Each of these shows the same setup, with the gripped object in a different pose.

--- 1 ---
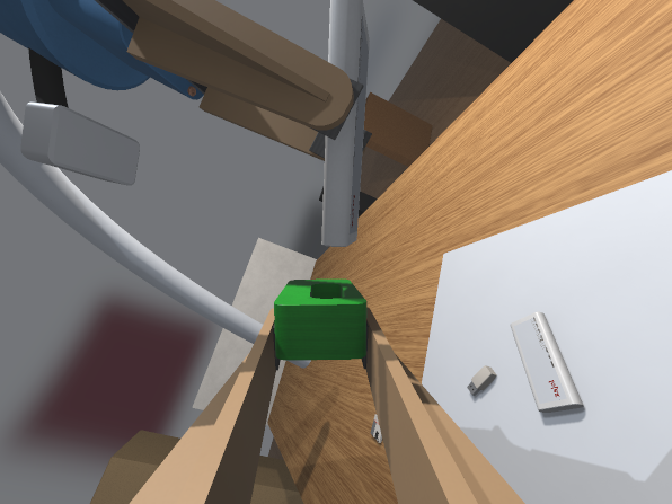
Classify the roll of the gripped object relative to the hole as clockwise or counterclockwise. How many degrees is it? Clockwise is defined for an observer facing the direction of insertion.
16 degrees clockwise
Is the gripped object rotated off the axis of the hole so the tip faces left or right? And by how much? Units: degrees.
3 degrees left
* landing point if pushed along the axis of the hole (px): x=341, y=289
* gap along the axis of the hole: 23 mm

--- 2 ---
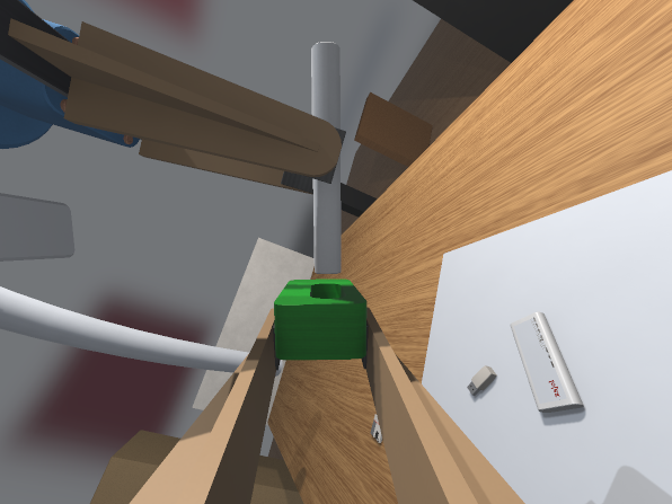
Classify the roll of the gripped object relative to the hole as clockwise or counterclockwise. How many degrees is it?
0 degrees
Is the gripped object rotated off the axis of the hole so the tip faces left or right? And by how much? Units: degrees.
0 degrees
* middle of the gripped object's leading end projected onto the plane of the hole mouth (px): x=326, y=289
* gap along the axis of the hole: 10 mm

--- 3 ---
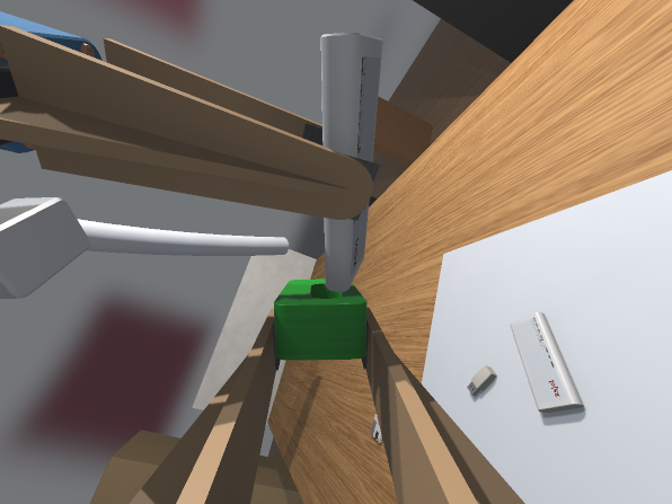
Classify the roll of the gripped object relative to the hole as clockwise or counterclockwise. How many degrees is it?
23 degrees clockwise
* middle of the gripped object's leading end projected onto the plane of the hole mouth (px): x=346, y=287
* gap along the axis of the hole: 9 mm

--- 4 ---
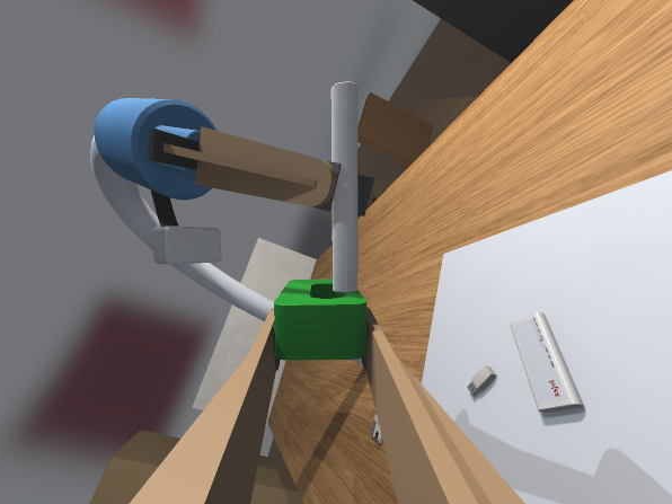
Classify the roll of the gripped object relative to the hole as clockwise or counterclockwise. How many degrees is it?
9 degrees clockwise
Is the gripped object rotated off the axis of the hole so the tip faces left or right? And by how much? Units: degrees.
0 degrees
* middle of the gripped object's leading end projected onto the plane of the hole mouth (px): x=346, y=286
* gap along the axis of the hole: 0 mm

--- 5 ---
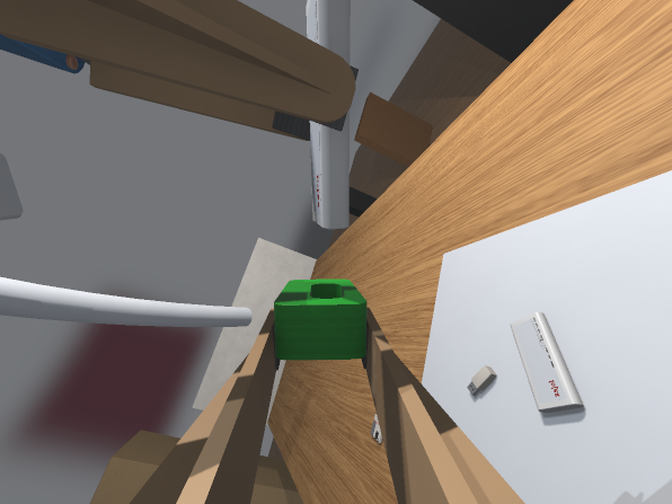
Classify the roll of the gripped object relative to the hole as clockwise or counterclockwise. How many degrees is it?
9 degrees counterclockwise
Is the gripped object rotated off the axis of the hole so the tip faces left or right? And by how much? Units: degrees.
0 degrees
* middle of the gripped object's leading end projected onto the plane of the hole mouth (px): x=329, y=289
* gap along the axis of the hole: 32 mm

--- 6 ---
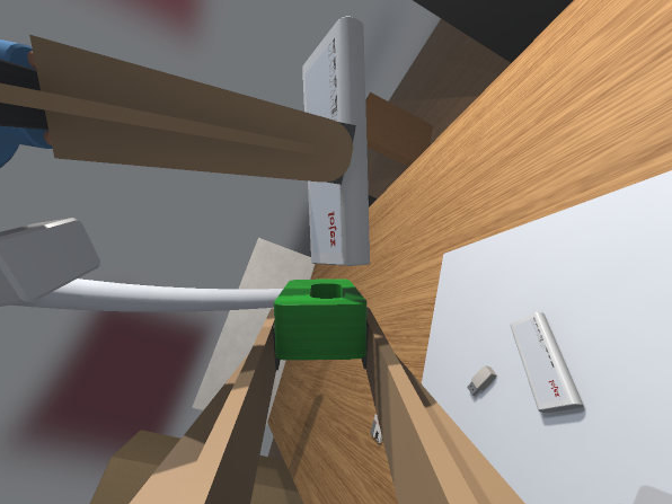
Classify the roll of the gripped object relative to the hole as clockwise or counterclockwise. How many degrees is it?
30 degrees counterclockwise
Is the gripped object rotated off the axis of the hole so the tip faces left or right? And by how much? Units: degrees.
2 degrees right
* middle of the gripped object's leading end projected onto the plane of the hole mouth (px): x=338, y=293
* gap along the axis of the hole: 13 mm

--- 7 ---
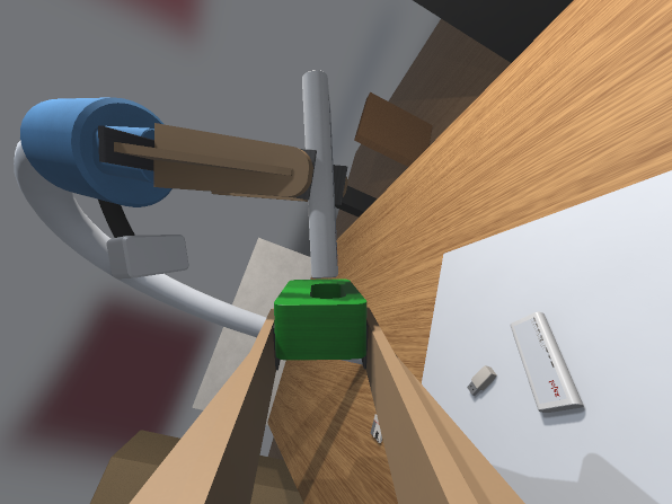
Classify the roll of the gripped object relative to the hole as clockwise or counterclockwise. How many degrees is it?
5 degrees clockwise
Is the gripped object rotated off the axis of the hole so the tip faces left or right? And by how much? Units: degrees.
2 degrees right
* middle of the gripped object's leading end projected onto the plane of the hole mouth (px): x=326, y=288
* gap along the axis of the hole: 6 mm

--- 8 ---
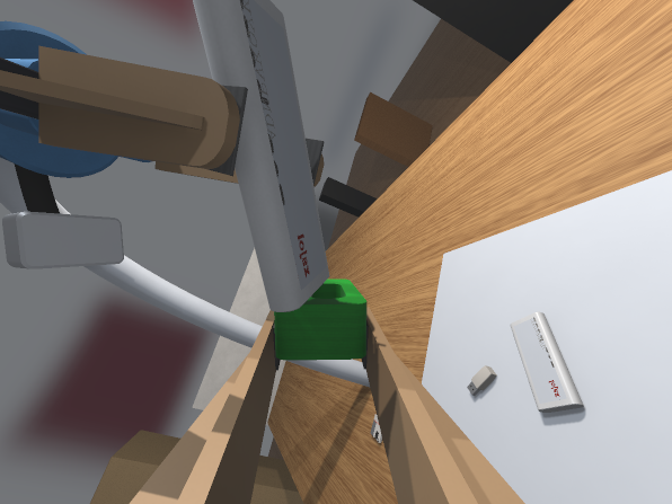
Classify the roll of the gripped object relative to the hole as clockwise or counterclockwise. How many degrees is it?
23 degrees clockwise
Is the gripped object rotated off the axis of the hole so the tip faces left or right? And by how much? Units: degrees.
10 degrees right
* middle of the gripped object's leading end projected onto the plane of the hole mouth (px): x=303, y=304
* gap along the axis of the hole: 5 mm
